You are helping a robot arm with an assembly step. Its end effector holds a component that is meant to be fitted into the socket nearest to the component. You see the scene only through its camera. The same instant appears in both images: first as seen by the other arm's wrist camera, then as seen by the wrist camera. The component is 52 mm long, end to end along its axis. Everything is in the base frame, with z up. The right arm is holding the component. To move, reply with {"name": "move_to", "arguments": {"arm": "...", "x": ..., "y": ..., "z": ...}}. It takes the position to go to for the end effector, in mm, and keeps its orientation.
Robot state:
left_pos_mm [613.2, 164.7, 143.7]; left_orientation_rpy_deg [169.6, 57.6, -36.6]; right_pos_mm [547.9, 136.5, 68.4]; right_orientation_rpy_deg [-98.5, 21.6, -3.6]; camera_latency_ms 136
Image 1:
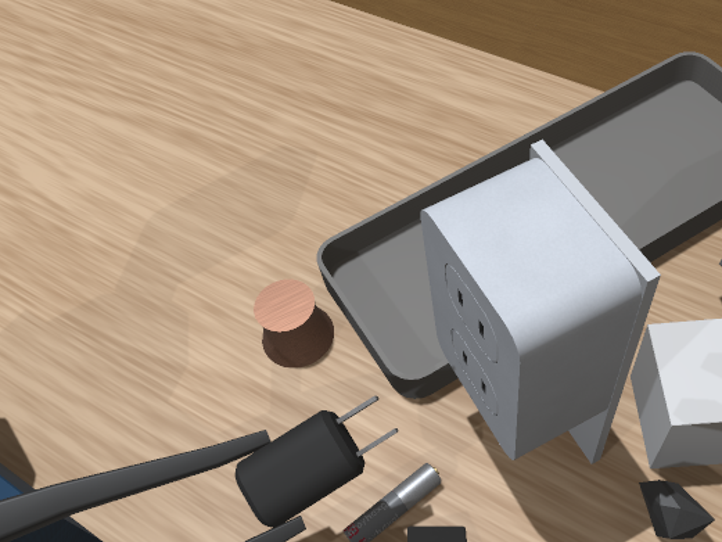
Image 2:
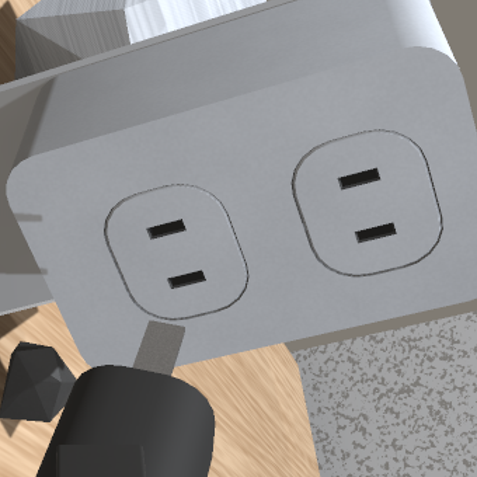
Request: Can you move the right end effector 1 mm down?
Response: {"name": "move_to", "arguments": {"arm": "right", "x": 547.9, "y": 136.5, "z": 67.4}}
